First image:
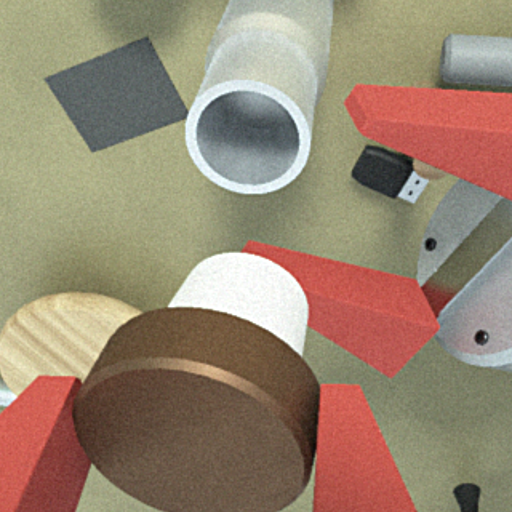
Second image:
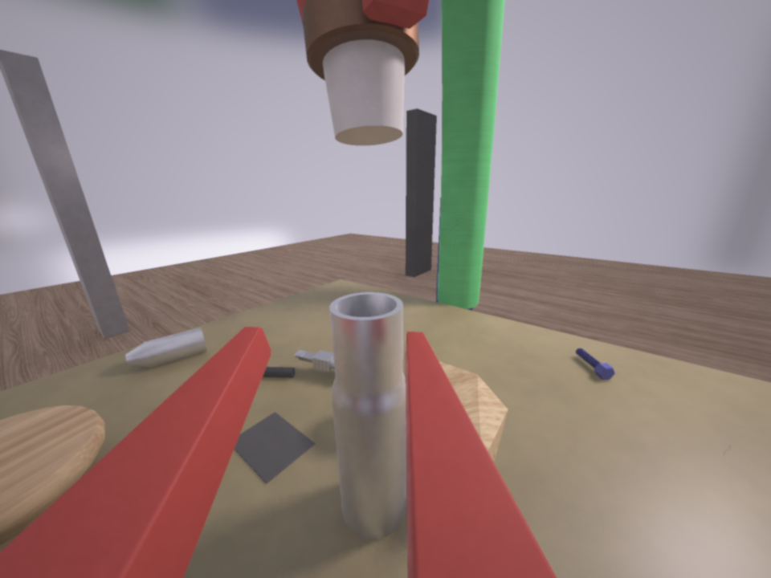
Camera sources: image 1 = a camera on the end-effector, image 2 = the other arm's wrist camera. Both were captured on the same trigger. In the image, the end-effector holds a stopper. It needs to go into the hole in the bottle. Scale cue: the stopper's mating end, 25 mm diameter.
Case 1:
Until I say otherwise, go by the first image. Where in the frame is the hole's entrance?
[247, 140]
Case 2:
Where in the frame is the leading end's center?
[246, 304]
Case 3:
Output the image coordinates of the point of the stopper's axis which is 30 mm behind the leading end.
[195, 435]
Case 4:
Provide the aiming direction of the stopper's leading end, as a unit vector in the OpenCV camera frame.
[0.15, -0.60, 0.78]
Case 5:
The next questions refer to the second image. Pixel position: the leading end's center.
[369, 136]
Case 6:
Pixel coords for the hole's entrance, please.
[366, 304]
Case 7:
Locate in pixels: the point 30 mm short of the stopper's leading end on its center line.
[361, 30]
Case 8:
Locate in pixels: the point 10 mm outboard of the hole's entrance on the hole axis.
[365, 282]
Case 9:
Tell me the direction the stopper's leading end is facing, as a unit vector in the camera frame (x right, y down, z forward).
[0.07, 0.97, 0.22]
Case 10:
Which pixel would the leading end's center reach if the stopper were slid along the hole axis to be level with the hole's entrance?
[374, 310]
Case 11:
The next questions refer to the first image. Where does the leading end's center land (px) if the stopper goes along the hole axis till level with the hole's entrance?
[278, 141]
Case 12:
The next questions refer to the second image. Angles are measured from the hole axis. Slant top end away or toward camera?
toward
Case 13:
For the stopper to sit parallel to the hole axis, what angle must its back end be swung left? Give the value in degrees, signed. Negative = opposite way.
-2.5
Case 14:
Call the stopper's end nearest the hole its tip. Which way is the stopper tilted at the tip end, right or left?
Right
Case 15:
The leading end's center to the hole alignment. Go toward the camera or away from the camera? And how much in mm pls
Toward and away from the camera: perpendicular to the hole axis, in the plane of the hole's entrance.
away, 7 mm
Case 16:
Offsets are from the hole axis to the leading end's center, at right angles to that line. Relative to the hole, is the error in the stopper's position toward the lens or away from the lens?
Toward the lens
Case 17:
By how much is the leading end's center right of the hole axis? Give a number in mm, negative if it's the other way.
3
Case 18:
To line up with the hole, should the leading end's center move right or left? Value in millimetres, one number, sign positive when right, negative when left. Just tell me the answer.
-3
